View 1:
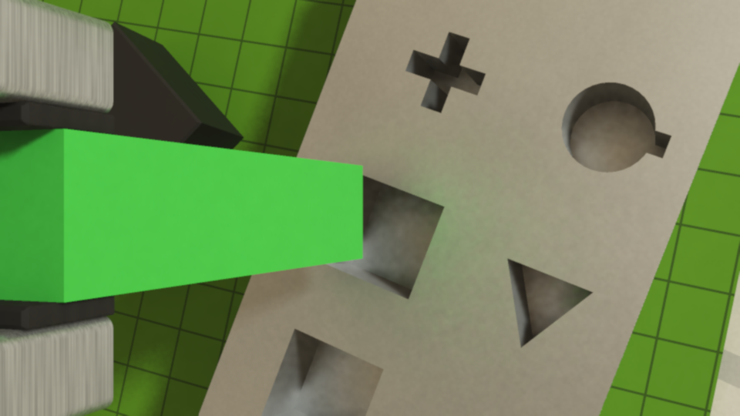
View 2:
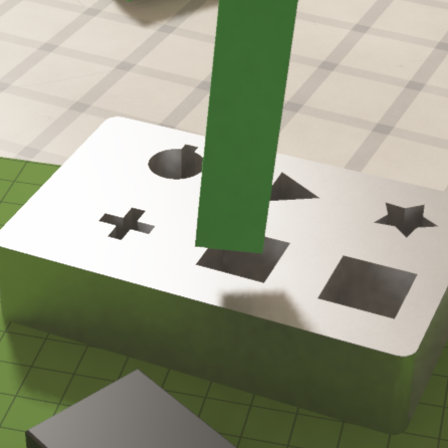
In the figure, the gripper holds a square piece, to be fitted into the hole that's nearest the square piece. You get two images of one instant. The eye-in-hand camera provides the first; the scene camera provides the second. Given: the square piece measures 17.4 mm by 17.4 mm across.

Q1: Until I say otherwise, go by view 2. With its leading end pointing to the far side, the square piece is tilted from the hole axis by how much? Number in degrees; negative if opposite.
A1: 3.0

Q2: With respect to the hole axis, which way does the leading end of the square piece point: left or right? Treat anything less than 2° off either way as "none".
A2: left

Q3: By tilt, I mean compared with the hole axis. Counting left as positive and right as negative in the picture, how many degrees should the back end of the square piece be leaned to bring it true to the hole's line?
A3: 4.4°

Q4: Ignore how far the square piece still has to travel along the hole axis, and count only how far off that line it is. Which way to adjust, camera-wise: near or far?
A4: Far.

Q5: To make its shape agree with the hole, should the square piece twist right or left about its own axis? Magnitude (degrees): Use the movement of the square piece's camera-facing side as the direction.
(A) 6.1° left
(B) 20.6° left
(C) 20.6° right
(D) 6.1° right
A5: B

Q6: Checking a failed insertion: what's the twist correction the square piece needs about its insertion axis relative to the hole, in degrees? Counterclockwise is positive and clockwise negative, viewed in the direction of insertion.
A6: -20.6°
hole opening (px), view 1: (382, 235)
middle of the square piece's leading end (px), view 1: (319, 212)
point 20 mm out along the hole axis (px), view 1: (350, 229)
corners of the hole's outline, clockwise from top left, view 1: (356, 172), (444, 206), (408, 299), (322, 262)
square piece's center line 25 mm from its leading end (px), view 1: (259, 212)
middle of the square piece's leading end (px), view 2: (229, 229)
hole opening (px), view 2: (243, 253)
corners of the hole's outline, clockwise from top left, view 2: (223, 225), (290, 242), (264, 283), (195, 264)
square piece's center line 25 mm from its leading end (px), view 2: (239, 150)
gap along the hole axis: 13.9 mm
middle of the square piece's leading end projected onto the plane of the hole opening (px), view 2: (228, 271)
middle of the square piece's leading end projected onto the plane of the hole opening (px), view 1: (343, 216)
